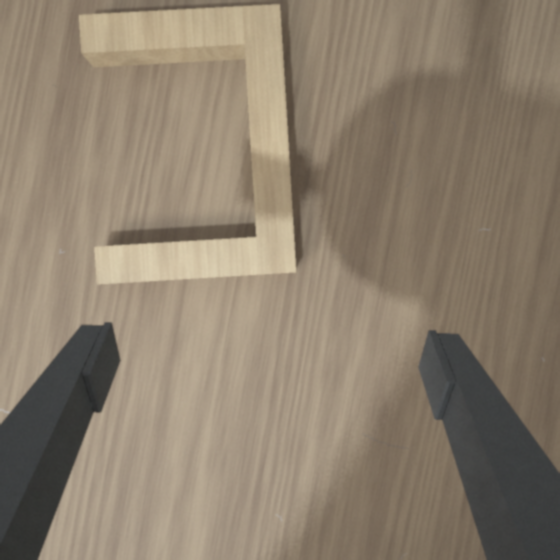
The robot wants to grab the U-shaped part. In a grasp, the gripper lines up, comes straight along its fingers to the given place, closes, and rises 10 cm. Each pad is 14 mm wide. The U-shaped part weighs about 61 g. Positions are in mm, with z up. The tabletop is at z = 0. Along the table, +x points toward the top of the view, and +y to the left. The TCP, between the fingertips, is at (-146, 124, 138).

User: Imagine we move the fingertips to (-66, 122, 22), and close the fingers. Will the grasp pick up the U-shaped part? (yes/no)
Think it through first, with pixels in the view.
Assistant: Open fingertips: (192, 151) and (355, 155)
Their height above the table: 22 mm
Way in: clear.
Between the pads: nothing. They close 1 mm short of it.
Answer: no

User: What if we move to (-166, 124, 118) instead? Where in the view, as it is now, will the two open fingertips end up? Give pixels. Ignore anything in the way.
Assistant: (137, 395) and (403, 401)

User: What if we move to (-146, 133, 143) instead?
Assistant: (75, 345) and (395, 352)

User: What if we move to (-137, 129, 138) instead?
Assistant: (98, 306) and (404, 314)
